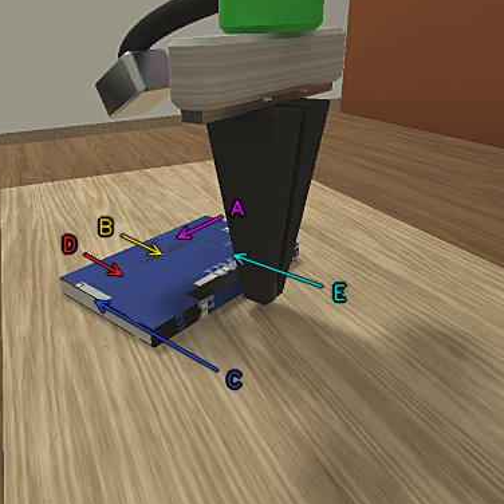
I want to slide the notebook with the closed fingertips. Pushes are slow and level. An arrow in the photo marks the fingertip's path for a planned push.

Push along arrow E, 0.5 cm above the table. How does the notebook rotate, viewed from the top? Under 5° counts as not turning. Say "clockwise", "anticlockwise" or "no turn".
anticlockwise
